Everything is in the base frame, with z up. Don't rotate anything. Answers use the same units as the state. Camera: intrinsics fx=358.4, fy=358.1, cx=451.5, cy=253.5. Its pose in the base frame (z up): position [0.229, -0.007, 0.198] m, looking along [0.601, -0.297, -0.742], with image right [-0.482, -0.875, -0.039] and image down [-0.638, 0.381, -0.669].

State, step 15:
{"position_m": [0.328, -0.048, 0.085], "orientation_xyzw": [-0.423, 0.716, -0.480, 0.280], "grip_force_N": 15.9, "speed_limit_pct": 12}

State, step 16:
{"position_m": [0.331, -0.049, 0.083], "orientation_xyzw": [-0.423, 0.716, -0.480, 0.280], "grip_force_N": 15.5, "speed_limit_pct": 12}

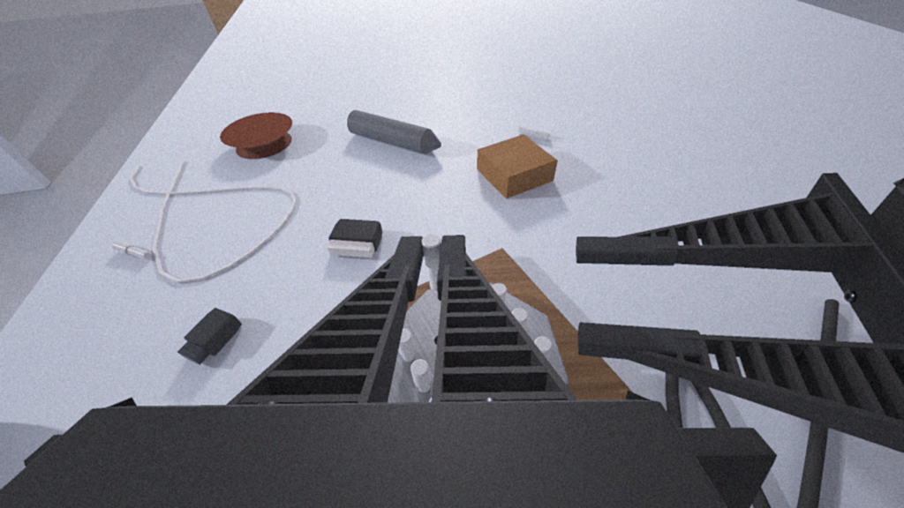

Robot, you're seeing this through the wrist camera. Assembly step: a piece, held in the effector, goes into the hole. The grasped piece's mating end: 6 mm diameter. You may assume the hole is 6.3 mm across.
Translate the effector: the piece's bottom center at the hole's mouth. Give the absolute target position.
[0.322, -0.044, 0.049]
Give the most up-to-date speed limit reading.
12%
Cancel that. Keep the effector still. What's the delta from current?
[0.000, 0.000, 0.000]
